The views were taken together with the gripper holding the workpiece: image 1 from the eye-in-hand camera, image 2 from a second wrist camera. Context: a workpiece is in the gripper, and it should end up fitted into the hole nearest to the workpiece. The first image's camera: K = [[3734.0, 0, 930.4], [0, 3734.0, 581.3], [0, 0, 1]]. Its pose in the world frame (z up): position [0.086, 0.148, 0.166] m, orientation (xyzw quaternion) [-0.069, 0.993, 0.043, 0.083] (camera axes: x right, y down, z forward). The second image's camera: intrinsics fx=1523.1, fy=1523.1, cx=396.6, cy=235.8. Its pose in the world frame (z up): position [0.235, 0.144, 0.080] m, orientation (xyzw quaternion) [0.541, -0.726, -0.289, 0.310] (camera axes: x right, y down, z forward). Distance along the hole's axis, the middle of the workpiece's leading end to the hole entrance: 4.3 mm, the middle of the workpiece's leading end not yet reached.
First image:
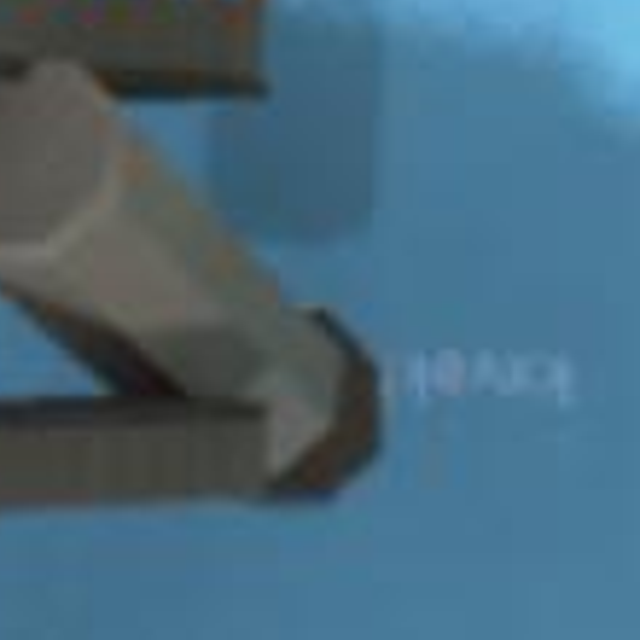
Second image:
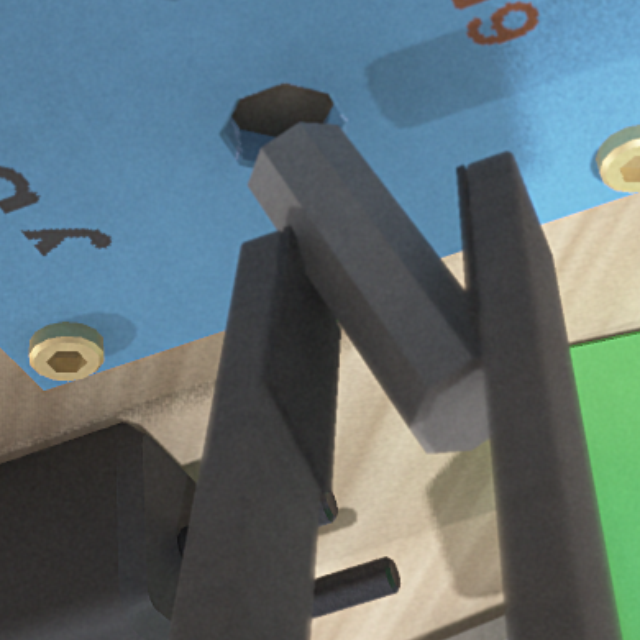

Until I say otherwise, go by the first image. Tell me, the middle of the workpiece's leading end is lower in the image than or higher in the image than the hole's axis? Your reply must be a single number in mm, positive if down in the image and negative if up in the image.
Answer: -0.8
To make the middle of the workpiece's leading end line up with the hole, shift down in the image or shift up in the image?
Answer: down
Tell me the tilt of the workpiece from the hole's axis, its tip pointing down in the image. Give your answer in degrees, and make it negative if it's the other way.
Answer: 20
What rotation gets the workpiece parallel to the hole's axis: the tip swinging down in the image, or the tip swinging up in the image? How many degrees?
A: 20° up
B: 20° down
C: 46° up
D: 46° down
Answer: A
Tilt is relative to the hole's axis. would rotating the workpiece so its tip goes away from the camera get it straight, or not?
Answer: no
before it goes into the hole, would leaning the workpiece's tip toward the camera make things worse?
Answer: no
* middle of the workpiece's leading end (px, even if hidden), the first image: [253, 390]
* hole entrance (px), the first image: [285, 404]
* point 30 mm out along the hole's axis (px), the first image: [35, 425]
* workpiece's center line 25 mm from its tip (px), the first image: [55, 195]
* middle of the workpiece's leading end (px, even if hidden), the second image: [298, 164]
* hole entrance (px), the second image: [285, 130]
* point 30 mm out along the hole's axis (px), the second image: [323, 435]
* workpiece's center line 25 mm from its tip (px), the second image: [444, 369]
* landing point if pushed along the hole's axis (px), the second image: [293, 126]
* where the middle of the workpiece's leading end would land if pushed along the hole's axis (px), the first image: [284, 388]
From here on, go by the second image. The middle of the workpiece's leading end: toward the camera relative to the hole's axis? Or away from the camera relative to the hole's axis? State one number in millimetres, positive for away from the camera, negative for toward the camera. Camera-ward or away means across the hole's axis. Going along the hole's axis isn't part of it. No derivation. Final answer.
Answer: -0.3
